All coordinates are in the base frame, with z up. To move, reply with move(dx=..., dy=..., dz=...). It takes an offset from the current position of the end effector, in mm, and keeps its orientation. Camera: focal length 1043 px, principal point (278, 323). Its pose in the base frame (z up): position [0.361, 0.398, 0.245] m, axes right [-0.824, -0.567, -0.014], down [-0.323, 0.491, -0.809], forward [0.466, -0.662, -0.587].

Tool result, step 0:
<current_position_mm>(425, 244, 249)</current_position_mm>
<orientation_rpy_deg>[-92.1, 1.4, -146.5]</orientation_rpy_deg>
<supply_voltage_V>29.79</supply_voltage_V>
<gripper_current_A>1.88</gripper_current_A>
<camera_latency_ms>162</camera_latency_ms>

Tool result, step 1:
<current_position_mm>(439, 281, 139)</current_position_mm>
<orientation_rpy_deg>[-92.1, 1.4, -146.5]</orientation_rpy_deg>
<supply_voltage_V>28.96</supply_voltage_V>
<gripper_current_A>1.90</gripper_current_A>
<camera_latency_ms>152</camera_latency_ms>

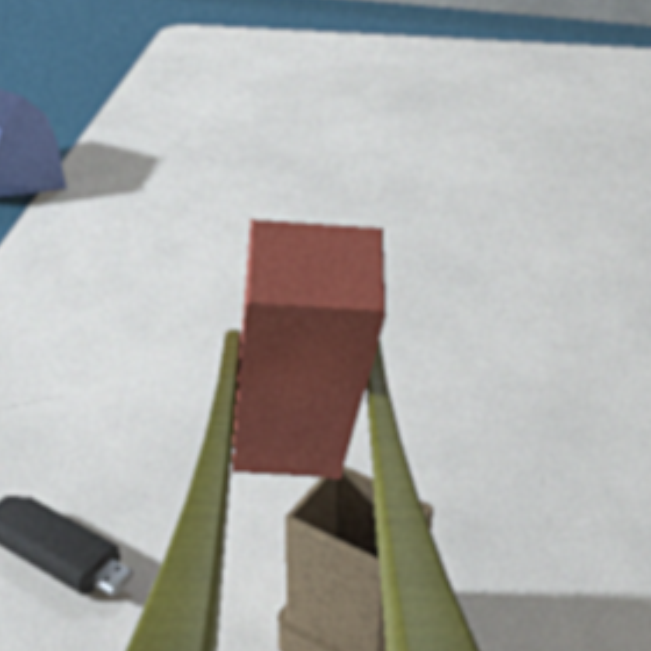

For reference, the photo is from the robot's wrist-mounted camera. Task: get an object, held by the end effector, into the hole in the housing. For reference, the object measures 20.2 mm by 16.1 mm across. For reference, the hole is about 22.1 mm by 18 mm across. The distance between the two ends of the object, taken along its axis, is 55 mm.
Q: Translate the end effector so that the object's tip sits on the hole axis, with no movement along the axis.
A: move(dx=-10, dy=-11, dz=0)
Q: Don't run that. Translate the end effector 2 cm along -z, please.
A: move(dx=0, dy=0, dz=-20)
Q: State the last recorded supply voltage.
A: 28.96 V
